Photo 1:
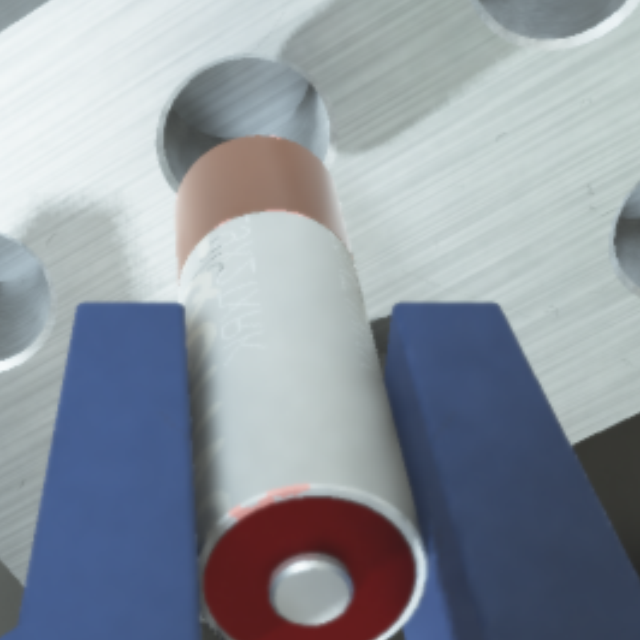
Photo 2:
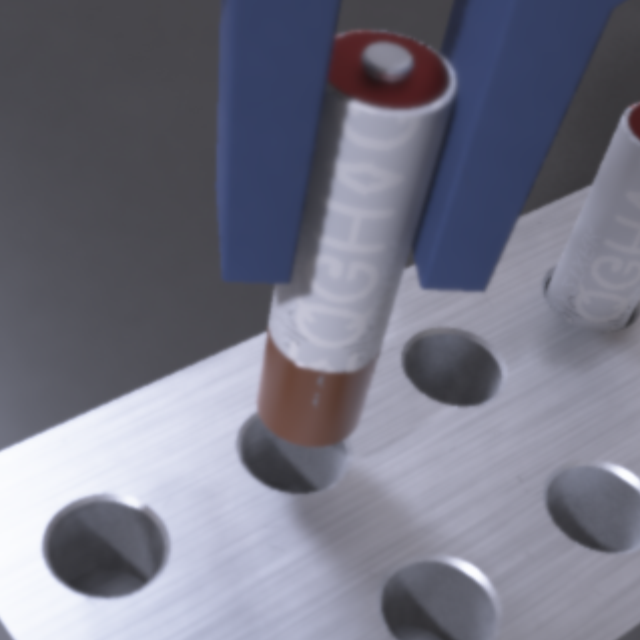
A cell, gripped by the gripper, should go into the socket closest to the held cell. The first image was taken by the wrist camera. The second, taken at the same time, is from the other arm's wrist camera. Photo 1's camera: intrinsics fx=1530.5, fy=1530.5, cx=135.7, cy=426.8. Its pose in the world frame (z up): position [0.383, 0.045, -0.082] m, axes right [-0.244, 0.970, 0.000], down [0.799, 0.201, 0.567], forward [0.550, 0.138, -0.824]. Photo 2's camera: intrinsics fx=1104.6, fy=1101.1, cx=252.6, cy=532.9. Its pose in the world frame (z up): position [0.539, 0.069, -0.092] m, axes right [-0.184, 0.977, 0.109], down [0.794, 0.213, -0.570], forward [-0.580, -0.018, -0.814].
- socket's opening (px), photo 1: (246, 141)
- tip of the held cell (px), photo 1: (256, 209)
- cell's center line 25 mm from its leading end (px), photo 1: (278, 362)
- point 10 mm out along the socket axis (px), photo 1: (253, 188)
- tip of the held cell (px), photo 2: (308, 407)
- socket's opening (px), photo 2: (294, 448)
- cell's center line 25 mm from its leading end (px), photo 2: (341, 265)
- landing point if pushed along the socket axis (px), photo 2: (297, 457)
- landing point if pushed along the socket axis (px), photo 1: (248, 158)

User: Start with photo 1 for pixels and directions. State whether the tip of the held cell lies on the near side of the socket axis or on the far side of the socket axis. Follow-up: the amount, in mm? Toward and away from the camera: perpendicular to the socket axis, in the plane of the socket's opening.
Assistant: 2 mm to the far side

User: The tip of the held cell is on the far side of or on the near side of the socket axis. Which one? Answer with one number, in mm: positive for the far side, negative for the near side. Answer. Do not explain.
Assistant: 2
